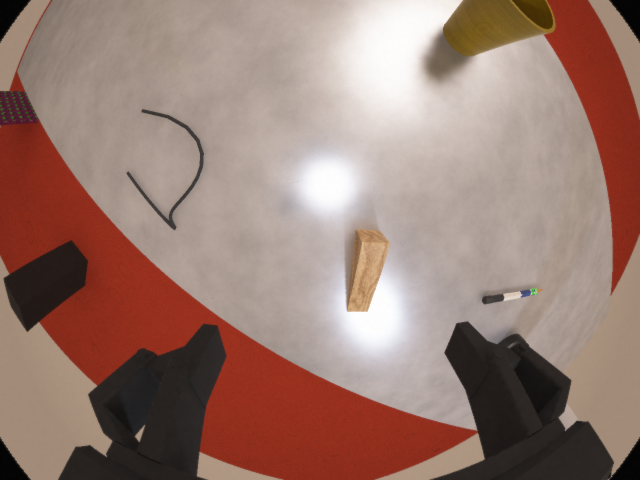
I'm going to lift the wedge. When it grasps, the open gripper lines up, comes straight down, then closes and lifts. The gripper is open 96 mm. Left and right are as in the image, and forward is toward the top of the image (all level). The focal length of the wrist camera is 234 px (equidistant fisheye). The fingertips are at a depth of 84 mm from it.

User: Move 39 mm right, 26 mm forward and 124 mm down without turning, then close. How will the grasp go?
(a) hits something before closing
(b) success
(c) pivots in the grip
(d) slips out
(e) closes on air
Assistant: e

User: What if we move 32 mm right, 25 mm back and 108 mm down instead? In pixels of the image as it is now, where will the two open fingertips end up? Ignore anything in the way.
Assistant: [310, 276] and [418, 275]

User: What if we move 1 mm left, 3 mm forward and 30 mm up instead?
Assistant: [189, 396] and [482, 387]

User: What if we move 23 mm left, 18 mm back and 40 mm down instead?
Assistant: [216, 315] and [377, 320]

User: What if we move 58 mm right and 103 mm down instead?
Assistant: [343, 249] and [450, 250]

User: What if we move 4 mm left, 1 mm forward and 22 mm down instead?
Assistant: [229, 309] and [425, 310]

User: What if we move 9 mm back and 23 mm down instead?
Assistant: [240, 323] and [426, 322]

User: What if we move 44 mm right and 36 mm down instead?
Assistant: [327, 298] and [481, 290]

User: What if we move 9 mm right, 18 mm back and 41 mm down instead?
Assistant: [266, 317] and [425, 314]
